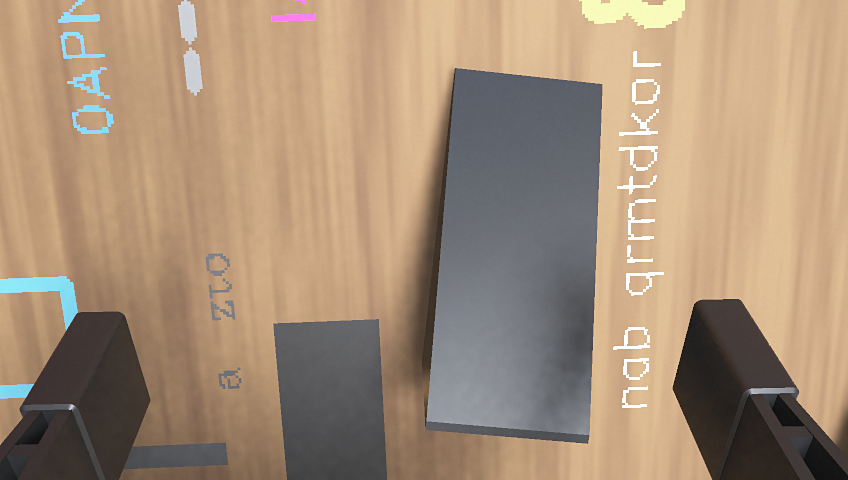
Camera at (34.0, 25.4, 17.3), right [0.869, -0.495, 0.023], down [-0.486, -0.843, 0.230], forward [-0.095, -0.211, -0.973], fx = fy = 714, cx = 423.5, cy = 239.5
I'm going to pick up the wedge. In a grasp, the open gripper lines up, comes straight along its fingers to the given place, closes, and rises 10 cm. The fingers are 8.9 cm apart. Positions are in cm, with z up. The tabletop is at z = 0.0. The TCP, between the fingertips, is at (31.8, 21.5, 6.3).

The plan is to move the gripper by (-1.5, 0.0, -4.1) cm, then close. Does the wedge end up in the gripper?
No
